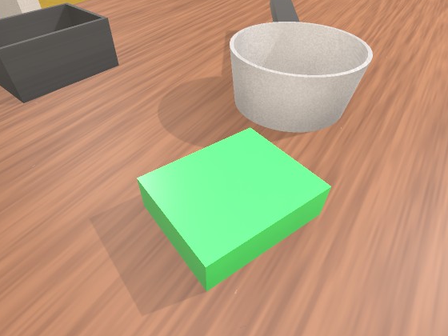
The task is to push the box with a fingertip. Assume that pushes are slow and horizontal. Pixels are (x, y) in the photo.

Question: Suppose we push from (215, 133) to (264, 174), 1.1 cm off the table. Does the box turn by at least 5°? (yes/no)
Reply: yes
